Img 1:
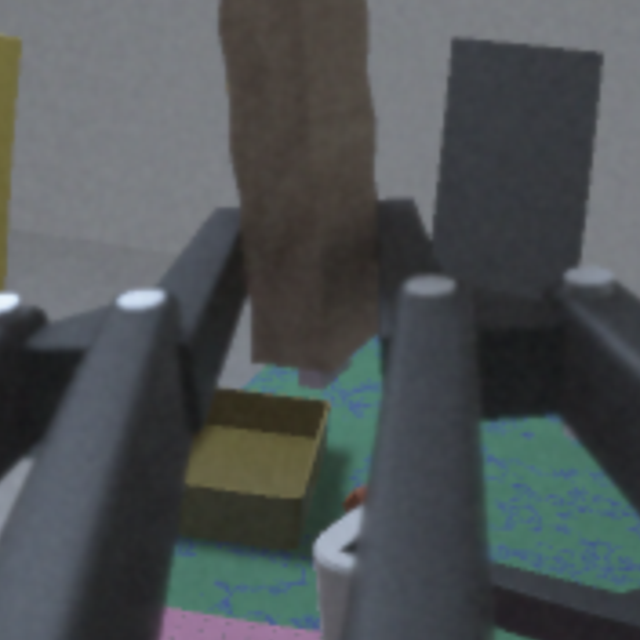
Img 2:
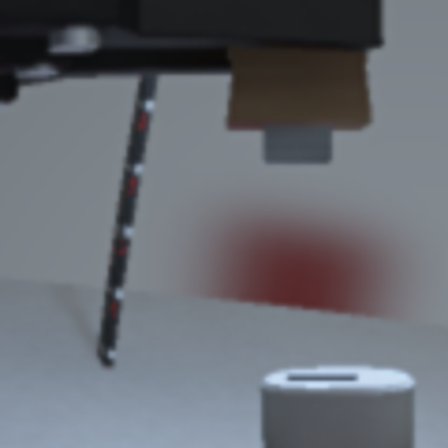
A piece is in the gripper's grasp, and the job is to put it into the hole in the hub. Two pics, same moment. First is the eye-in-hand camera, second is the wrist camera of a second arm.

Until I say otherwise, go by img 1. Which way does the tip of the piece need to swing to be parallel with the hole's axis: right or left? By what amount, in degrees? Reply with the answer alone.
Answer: 2° left

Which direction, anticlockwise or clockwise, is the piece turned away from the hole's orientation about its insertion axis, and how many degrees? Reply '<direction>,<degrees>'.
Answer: anticlockwise,10

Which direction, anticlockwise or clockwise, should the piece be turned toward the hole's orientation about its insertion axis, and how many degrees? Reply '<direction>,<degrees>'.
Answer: clockwise,10

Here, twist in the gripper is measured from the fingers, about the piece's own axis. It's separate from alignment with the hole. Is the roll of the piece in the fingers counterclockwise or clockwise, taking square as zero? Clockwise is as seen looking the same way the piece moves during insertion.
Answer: Clockwise

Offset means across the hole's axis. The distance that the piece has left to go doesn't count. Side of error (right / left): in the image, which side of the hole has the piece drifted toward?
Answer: Left

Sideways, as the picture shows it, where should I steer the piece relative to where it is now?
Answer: Further right

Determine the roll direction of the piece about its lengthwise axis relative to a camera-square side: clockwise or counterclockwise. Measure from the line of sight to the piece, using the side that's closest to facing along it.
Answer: Clockwise

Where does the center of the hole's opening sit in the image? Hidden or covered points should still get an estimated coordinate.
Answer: (367, 540)

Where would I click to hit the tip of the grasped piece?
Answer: (326, 376)

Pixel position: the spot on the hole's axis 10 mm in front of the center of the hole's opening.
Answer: (365, 485)

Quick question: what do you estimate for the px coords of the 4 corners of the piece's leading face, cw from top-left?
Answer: (300, 386), (328, 363), (350, 366), (323, 390)

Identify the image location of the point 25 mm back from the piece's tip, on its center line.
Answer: (311, 203)

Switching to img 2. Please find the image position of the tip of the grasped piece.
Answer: (296, 163)

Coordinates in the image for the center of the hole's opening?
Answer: (322, 377)

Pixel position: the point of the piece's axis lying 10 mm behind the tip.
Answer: (296, 90)

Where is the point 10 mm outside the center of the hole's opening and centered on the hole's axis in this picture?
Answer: (321, 303)

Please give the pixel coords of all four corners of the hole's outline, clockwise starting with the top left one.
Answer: (288, 375), (358, 374), (357, 380), (284, 381)

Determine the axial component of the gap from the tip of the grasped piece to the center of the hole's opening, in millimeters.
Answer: 29

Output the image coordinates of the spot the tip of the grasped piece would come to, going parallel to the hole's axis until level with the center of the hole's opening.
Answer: (300, 373)

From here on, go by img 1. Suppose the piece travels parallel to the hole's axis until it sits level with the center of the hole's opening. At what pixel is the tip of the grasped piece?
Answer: (337, 544)
